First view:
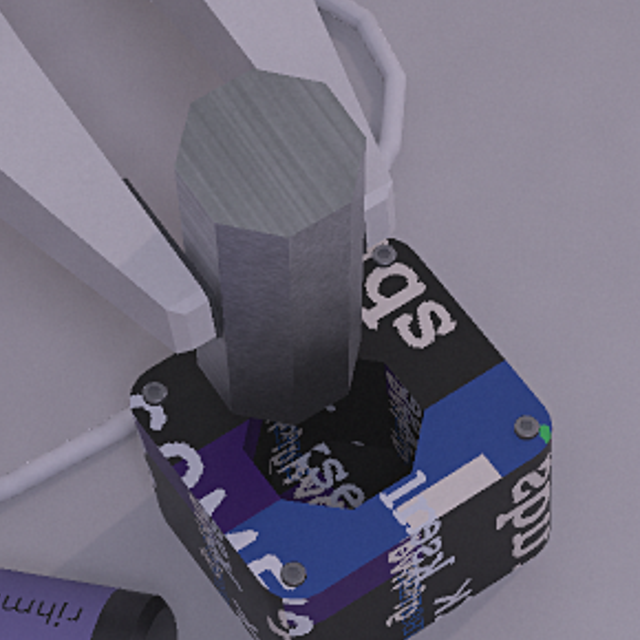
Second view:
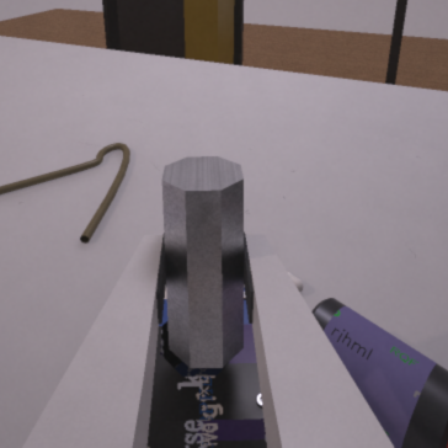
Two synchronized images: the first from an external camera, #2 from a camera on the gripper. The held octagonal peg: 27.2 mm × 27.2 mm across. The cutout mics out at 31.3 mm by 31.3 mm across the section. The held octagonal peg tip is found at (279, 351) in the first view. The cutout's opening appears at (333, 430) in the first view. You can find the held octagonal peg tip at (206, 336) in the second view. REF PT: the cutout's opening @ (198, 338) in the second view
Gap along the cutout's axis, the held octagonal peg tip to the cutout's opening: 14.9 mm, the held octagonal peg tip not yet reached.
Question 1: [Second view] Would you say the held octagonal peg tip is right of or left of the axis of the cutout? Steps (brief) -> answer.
Lower end at (206, 336), cutout at (198, 338)
Gap along the axis ≈ 14.9 mm
Pushed straight in, it lands at (206, 364)
Its miss has a component of 7.1 px right
Scale that way ≈ 2.48 px/mm
Offset = 7.1 / 2.48 = 2.9 mm
Final answer: Right

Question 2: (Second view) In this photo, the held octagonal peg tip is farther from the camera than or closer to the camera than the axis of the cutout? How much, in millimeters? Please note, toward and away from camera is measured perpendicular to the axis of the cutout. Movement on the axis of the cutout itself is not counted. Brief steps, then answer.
The second view: lower end at (206, 336), cutout at (198, 338)
The first view: lower end at (279, 351), cutout at (333, 430)
Let g be the gap along the axis, d the offset away from the second view's camera, and s the offset to the right in the second view
s ≈ 2.9 mm
In the second view it looks 0.7 mm out along the axis: 0.63 g + 0.78 d - 0.01 s = 0.7
In the first view it looks 15.1 mm out along the axis: 0.51 g - 0.77 d - 0.39 s = 15.1
Solving: g = 15.0 mm, d = -11.2 mm
Final answer: 11.2 mm closer

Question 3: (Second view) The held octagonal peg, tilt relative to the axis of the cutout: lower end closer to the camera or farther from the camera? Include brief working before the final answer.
If it were straight, the held octagonal peg would be seen about 39° from end-on
It's seen about 46° from end-on
Its upper end leans 46 - 39 = 7° farther from the camera, so its lower end points closer to the camera
Final answer: Closer

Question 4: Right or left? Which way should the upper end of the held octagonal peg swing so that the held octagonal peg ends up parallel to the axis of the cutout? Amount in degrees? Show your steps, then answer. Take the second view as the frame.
Lower end at (206, 336)
50 mm back along its center line: (203, 215)
If it were straight, that would be at (204, 226)
The difference has a component of 0.7 px left
At about 2.89 px/mm, that's 0.7 / 2.89 = 0.2 mm
Its upper end leans asin(0.2 / 50) = 0° that way
Final answer: 0°

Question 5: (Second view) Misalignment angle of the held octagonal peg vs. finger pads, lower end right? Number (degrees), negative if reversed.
0
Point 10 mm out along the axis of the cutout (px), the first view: (329, 401)
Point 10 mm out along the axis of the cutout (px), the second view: (198, 320)
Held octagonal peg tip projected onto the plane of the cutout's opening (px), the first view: (287, 395)

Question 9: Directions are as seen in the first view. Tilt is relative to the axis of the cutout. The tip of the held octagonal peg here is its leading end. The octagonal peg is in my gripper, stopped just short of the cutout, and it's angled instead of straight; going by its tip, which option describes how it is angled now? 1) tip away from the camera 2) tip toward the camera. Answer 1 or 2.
1

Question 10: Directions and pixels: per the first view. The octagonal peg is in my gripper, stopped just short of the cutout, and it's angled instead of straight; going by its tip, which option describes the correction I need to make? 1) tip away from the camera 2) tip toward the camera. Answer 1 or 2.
2
